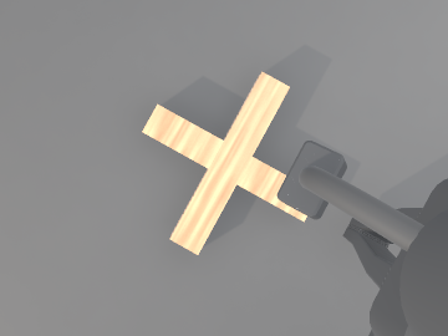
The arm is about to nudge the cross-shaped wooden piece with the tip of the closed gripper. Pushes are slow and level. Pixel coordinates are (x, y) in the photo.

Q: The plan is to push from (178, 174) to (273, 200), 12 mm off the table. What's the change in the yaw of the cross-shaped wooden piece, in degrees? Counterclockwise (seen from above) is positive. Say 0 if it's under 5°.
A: 36
